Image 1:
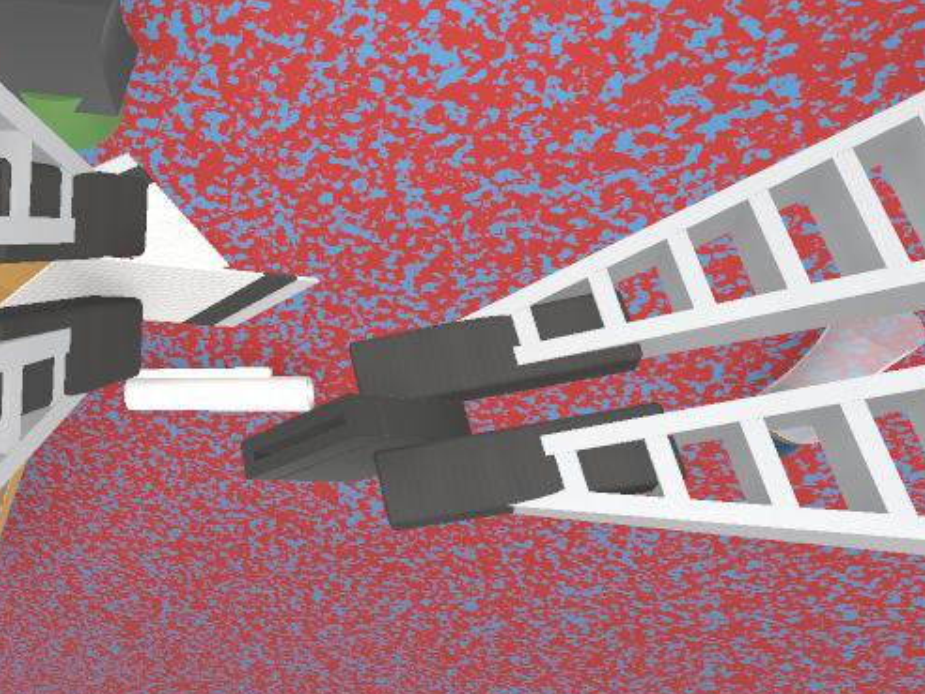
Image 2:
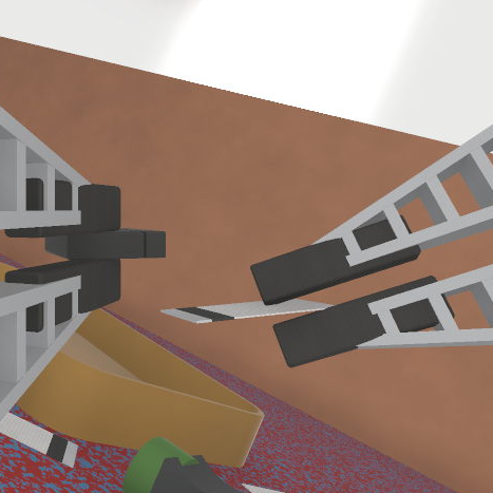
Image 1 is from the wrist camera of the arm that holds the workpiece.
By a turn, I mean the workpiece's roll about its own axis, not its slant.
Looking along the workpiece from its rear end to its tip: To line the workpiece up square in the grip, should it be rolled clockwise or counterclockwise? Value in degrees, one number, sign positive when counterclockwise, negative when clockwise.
-25
